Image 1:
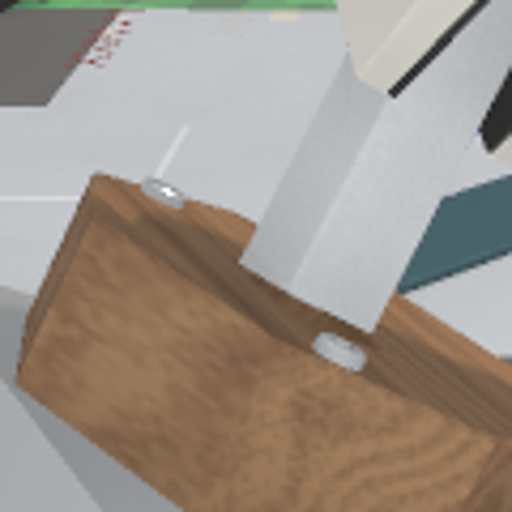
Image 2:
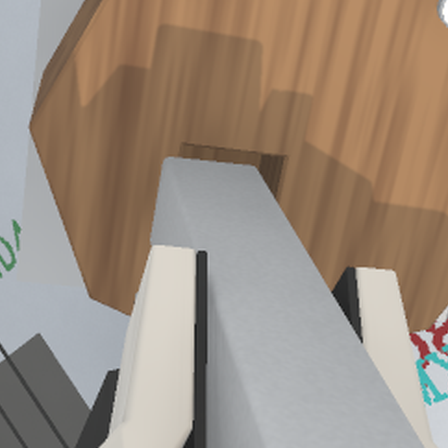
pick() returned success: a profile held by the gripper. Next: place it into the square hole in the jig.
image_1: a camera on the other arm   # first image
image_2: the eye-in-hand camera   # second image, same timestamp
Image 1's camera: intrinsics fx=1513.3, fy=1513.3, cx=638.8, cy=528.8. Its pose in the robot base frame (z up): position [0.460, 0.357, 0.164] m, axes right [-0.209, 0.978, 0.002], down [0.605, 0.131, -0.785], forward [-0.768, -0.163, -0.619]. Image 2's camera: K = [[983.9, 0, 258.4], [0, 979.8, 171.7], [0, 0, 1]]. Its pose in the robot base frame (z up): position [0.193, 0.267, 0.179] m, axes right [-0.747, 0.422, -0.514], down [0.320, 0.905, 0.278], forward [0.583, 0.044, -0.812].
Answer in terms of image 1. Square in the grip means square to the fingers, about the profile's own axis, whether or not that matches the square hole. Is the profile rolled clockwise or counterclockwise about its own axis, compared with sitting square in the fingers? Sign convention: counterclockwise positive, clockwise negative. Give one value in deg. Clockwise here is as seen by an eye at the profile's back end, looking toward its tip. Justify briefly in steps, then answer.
Across its tip, its midline runs from (261, 276) to (346, 319)
Square in the fingers, that would run from (261, 276) to (346, 319)
So it's rolled about 0°
Answer: 0

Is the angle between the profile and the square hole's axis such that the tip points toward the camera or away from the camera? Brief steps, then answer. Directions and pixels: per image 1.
If it were straight, the profile would be seen about 80° from end-on
It's seen about 88° from end-on
Its back end leans 88 - 80 = 8° away from the camera, so its tip points toward the camera
Answer: Toward

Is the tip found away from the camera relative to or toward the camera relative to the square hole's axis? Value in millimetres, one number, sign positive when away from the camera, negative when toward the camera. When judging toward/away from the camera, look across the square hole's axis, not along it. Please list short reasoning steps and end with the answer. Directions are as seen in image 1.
Image 1: tip at (305, 298), square hole at (317, 312)
Image 2: tip at (203, 206), square hole at (226, 197)
Let g be the gap along the axis, d the offset away from image 1's camera, and s the offset to the right in image 1
s ≈ -2.2 mm
In image 1 it looks 0.9 mm out along the axis: 0.98 g + 0.18 d = 0.9
In image 2 it looks -3.7 mm across the axis (right is positive): 0.79 d + 0.61 s = -3.7
Solving: g = 1.5 mm, d = -3.0 mm
Answer: -3.0

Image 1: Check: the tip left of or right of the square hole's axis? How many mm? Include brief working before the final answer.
Tip at (305, 298), square hole at (317, 312)
Gap along the axis ≈ 1.5 mm
Pushed straight in, it lands at (300, 308)
Its miss has a component of 16.6 px left
Scale that way ≈ 7.46 px/mm
Offset = 16.6 / 7.46 = 2.2 mm
Answer: Left, 2.2 mm

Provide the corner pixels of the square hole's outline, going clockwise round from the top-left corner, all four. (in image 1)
(245, 272), (335, 306), (388, 352), (297, 319)

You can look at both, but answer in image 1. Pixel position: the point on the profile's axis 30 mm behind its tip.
(406, 102)

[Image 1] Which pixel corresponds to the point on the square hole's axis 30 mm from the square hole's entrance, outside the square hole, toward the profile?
(415, 118)

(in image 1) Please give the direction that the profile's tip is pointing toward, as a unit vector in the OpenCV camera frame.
[-0.47, 0.88, 0.07]

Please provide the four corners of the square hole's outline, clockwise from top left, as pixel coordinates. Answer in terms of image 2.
(183, 146), (284, 158), (266, 245), (169, 235)

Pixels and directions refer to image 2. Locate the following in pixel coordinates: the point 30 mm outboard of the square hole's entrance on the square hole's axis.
(243, 303)

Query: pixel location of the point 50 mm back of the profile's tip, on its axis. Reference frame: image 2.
(275, 377)

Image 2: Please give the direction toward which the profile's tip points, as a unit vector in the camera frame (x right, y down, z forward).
[-0.21, -0.35, 0.92]

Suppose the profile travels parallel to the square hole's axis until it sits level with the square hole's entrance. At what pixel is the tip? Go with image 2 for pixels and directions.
(203, 201)
